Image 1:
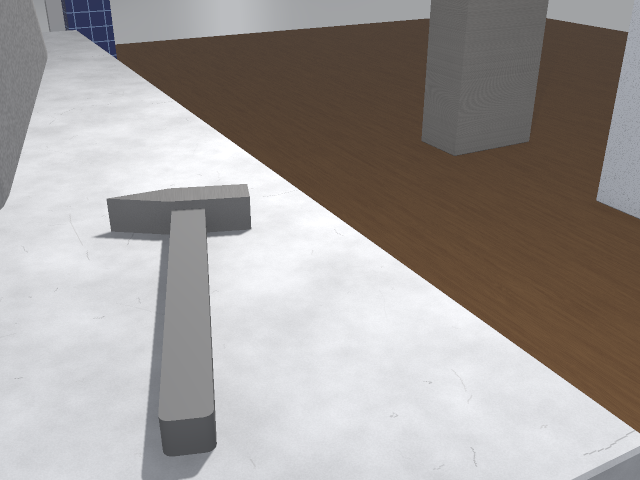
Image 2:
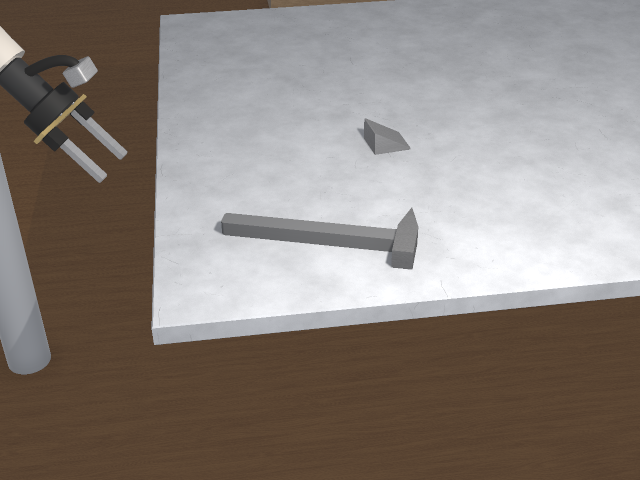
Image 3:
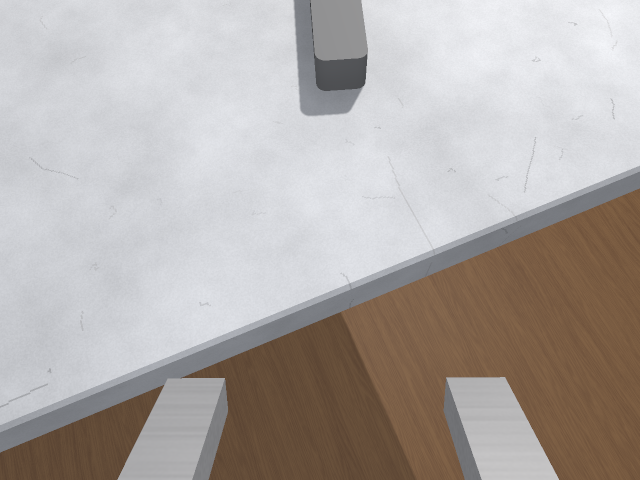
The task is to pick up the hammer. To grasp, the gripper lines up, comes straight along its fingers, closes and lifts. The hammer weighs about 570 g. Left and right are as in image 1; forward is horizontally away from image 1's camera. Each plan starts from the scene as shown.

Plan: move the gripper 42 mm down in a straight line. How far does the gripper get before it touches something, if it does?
All the way

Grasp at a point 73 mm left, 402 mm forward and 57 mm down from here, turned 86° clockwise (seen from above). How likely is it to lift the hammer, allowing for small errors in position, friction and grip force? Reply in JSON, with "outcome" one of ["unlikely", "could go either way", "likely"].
{"outcome": "could go either way"}

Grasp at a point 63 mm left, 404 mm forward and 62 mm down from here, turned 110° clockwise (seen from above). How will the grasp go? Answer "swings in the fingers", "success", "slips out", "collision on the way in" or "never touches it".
success
